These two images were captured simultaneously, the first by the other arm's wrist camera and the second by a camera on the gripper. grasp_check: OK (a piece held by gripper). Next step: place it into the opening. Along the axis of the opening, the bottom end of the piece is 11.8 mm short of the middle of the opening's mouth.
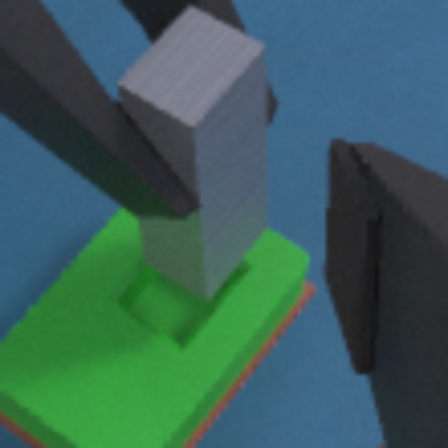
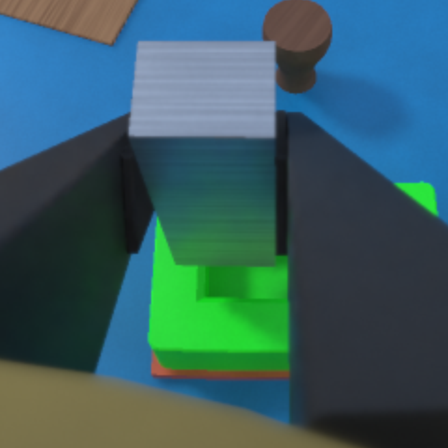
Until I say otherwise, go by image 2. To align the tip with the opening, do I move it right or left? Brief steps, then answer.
Tip at (226, 230), opening at (254, 259)
Gap along the axis ≈ 11.8 mm
Pushed straight in, it lands at (228, 249)
Its miss has a component of 24.4 px left
Scale that way ≈ 4.05 px/mm
Offset = 24.4 / 4.05 = 6.0 mm
So: Right

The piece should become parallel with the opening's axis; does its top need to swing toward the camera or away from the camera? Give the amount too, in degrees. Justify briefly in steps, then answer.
Tip at (226, 230)
50 mm back along its center line: (211, 137)
If it were straight, that would be at (211, 118)
The difference has a component of 18.7 px toward the camera
At about 4.71 px/mm, that's 18.7 / 4.71 = 4.0 mm
Its top leans asin(4.0 / 50) = 5° that way, so its tip points away from the camera
So: Away, 5°

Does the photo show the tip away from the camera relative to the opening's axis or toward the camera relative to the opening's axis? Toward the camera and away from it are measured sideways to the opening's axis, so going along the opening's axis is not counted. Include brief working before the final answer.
Image 2: tip at (226, 230), opening at (254, 259)
Image 1: tip at (205, 246), opening at (179, 282)
Let g be the gap along the axis, d the offset away from image 2's camera, and s the offset to the right in image 2
s ≈ -6.0 mm
In image 2 it looks 7.3 mm out along the axis: 0.38 g + 0.93 d + 0.04 s = 7.3
In image 1 it looks 8.4 mm out along the axis: 0.44 g - 0.43 d - 0.79 s = 8.4
Solving: g = 11.6 mm, d = 3.4 mm
So: Away
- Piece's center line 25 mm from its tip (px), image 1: (201, 188)
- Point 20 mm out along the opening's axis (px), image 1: (180, 243)
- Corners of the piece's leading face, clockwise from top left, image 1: (204, 193), (266, 230), (207, 302), (144, 262)
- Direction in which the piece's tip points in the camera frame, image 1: [0.06, 0.60, 0.80]
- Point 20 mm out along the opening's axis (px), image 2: (252, 226)
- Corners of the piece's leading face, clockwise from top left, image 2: (179, 195), (275, 195), (274, 266), (175, 265)
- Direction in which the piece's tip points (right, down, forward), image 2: [-0.01, 0.50, 0.86]
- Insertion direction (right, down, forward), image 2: [0.00, 0.57, 0.82]
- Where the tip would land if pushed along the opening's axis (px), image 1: (204, 269)
